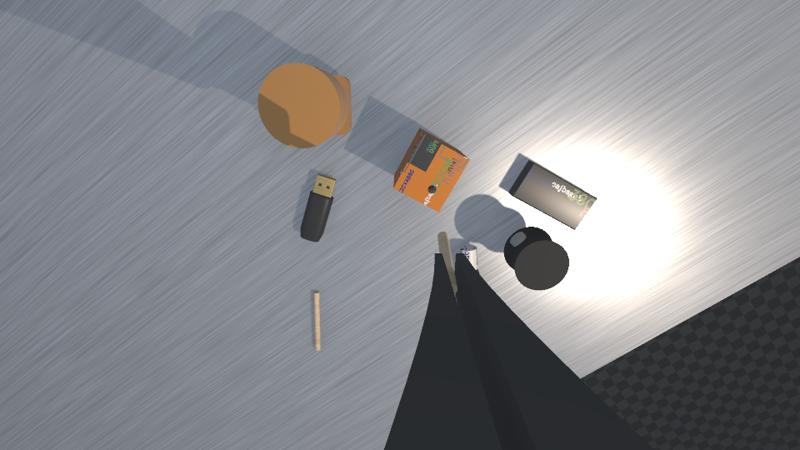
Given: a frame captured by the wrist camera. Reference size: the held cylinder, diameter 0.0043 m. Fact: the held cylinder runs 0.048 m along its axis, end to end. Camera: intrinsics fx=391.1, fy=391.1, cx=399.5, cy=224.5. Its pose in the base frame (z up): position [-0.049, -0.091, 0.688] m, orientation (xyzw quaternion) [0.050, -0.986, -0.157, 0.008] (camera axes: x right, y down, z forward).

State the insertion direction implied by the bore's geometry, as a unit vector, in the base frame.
[0.00, 0.00, -1.00]
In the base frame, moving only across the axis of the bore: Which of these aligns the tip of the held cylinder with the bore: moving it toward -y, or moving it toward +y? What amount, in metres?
-y, 0.0074 m
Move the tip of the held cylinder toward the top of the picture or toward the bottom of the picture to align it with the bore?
Up
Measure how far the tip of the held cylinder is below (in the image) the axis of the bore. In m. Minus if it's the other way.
+0.0075
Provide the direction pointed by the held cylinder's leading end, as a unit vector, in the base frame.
[-0.05, -0.01, -1.00]
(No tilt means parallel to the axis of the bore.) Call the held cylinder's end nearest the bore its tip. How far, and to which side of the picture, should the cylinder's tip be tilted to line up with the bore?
3° to the left
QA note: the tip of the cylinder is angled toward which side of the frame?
Right
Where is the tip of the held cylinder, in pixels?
(442, 236)
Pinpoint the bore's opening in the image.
(432, 189)
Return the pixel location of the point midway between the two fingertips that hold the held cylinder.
(447, 270)
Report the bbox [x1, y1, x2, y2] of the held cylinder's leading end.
[437, 231, 447, 240]
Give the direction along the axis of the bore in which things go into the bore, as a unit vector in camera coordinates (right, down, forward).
[0.00, -0.31, 0.95]
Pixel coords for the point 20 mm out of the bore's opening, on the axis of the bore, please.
(435, 198)
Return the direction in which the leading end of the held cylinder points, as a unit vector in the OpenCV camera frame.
[0.05, -0.31, 0.95]
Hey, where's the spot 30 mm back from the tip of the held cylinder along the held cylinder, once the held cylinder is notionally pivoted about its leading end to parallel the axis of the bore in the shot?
(451, 265)
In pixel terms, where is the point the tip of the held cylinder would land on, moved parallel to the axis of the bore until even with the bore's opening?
(432, 202)
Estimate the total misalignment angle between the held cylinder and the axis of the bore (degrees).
3 degrees
